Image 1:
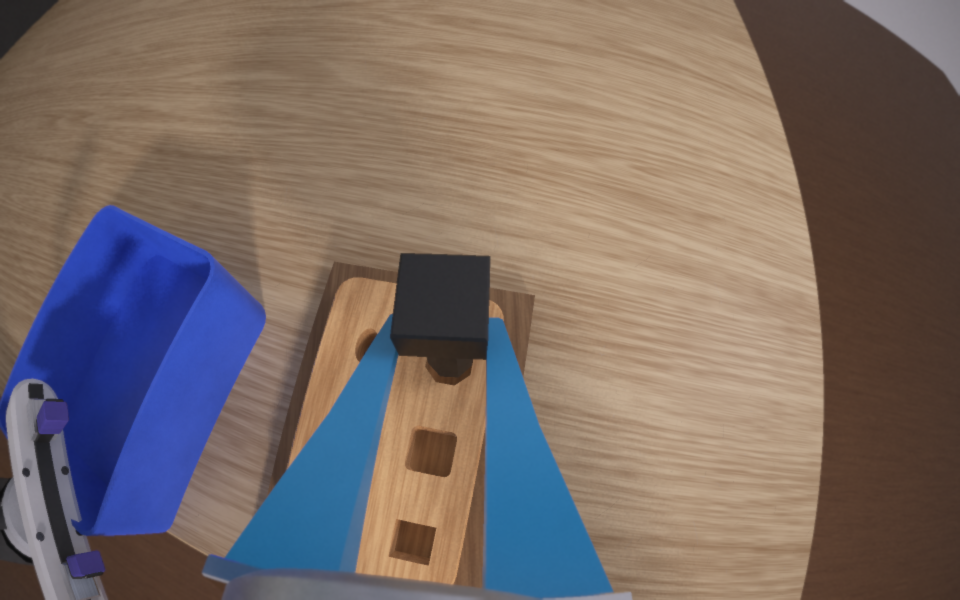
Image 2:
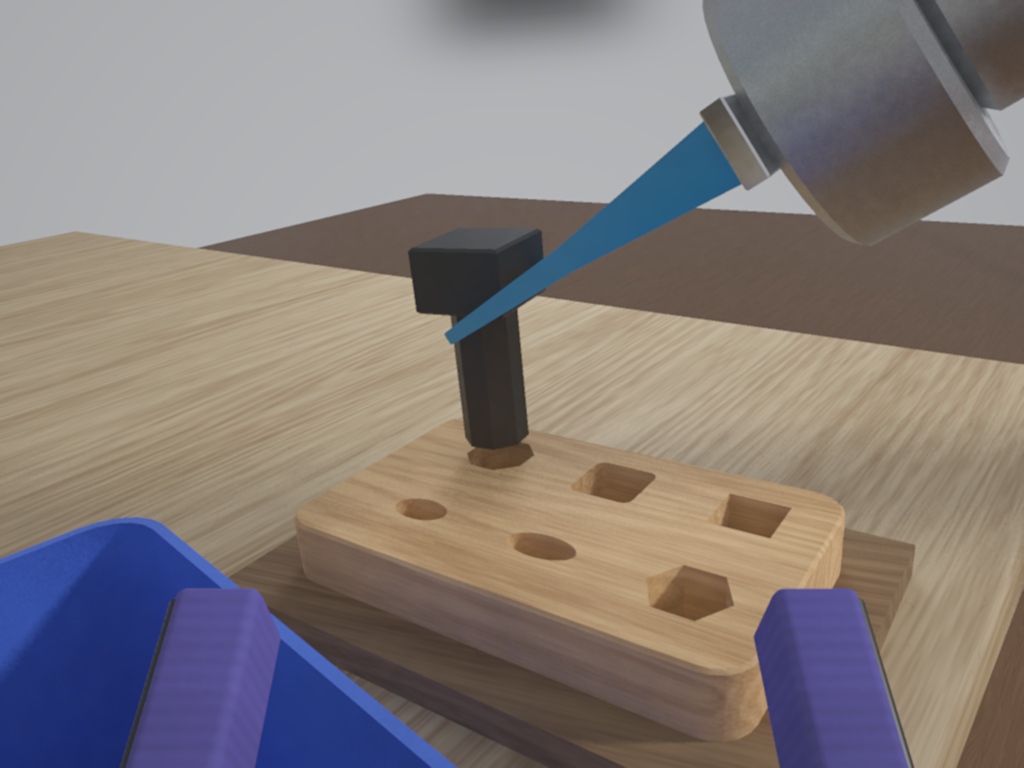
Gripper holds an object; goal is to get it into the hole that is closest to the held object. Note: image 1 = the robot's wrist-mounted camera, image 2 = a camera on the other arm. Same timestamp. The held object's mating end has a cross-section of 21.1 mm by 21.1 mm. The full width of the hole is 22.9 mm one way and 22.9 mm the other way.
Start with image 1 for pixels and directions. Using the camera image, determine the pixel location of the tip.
(450, 355)
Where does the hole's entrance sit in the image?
(449, 361)
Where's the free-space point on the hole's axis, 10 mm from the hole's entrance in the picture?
(448, 356)
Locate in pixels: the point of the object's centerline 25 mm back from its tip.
(448, 339)
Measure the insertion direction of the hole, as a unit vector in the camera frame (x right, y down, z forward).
[0.00, 0.40, 0.92]
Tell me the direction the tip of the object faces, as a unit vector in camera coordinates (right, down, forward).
[0.00, 0.42, 0.91]
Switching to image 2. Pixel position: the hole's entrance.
(500, 454)
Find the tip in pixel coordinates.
(497, 435)
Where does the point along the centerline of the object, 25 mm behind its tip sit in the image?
(489, 369)
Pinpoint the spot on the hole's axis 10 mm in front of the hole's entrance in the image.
(498, 428)
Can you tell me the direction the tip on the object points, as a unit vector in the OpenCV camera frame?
[0.09, 0.93, 0.37]
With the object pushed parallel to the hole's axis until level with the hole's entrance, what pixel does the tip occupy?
(498, 452)
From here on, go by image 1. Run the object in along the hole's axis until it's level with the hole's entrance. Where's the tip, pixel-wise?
(451, 359)
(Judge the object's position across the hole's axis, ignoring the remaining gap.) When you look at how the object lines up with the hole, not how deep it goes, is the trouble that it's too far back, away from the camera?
Yes
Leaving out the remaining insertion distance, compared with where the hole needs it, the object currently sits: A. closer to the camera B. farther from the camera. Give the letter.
B
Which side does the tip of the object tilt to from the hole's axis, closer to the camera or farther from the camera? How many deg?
1° closer
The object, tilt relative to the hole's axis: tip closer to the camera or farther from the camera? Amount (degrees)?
1° closer
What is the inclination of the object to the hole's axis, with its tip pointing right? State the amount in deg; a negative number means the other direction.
0
